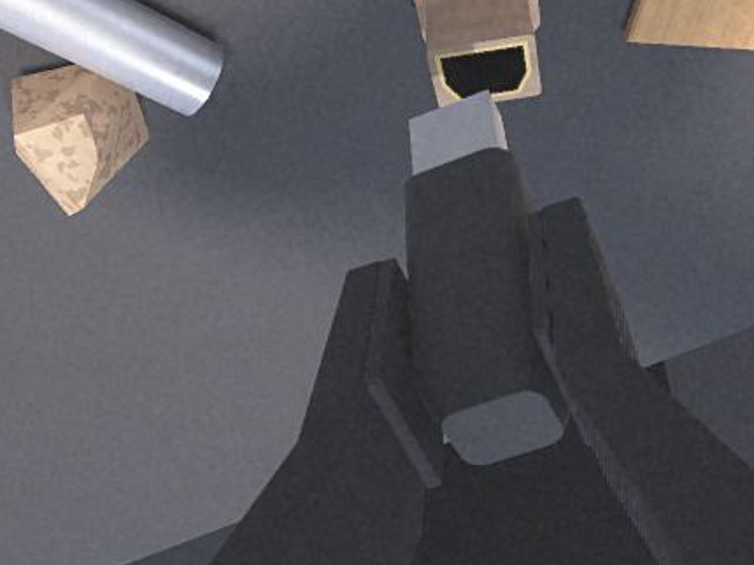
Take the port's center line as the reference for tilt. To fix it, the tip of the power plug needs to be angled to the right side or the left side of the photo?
It needs to be angled to the right side.
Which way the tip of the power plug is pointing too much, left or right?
It points too much to the left.
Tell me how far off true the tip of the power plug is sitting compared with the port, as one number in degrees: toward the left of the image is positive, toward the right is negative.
2°
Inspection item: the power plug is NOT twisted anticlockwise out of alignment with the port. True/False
False
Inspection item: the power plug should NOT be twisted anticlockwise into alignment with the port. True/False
True
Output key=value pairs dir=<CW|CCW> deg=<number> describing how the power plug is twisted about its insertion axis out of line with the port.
dir=CCW deg=13
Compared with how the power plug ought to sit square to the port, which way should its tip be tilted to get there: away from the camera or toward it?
Toward it
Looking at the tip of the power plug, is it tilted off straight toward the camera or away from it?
Away
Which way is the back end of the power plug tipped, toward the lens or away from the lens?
Toward the lens
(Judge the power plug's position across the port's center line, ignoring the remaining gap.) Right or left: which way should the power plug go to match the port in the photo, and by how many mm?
Right, 5.2 mm
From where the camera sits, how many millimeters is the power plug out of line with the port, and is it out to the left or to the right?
5.2 mm, to the left
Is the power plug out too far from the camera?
No
